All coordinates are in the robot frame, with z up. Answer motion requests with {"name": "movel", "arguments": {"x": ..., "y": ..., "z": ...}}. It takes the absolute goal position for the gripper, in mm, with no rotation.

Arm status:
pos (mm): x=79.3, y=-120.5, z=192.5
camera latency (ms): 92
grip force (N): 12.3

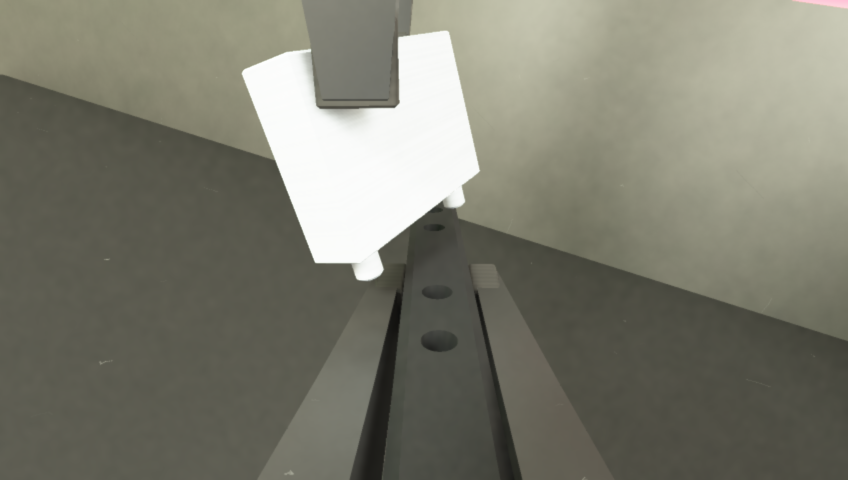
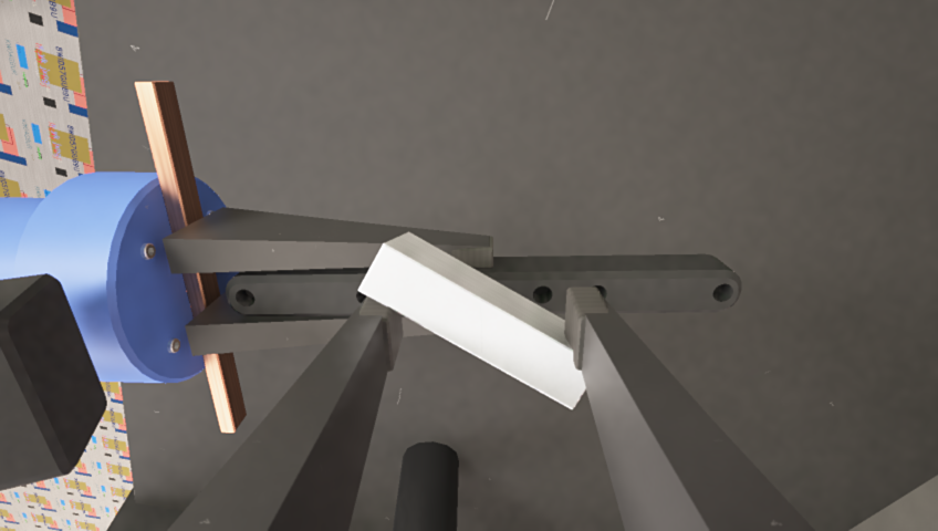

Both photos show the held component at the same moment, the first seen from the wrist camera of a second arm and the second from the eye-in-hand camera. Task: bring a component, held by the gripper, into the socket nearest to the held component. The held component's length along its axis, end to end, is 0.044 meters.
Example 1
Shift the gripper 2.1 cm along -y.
{"name": "movel", "arguments": {"x": 79.3, "y": -141.5, "z": 192.5}}
